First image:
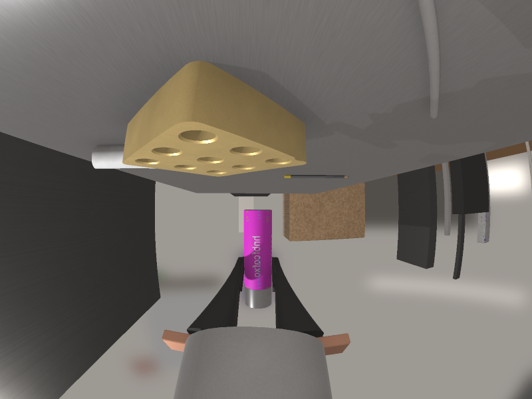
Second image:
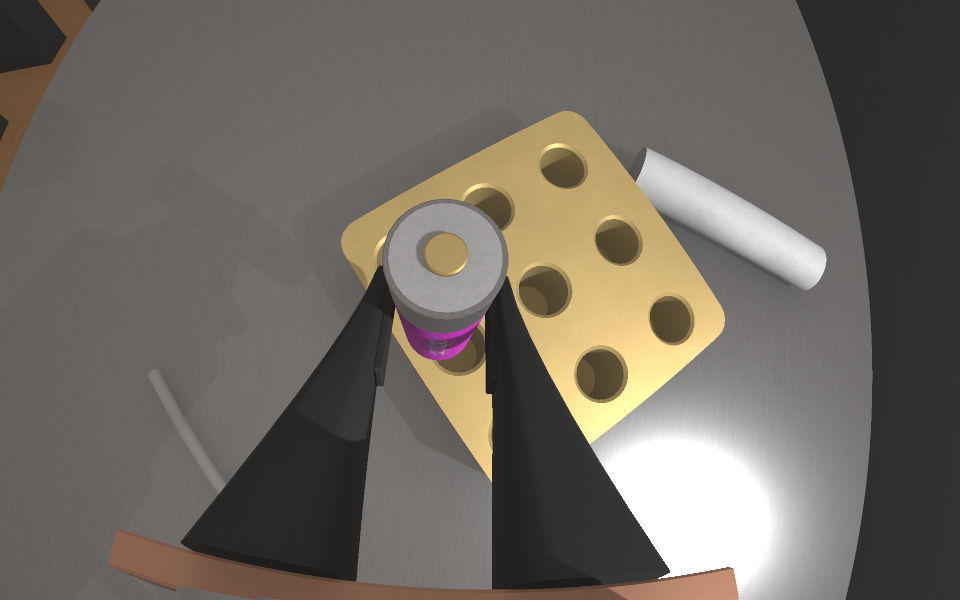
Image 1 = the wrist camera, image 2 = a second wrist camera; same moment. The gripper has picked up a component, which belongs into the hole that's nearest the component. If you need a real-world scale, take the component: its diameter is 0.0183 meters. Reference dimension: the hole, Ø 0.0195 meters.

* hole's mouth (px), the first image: (246, 151)
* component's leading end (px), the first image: (257, 209)
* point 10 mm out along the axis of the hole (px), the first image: (245, 165)
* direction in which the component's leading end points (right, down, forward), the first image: [0.00, -1.00, 0.04]
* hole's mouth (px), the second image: (458, 345)
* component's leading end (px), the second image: (438, 327)
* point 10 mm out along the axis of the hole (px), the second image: (460, 341)
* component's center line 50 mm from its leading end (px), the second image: (442, 282)
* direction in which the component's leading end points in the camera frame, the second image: [-0.10, 0.22, 0.97]
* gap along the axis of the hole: 38.8 mm
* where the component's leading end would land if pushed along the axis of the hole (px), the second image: (436, 344)
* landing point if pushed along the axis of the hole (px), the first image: (258, 151)
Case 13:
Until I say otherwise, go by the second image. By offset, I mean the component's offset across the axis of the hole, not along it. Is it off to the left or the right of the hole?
left
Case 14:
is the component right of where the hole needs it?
no
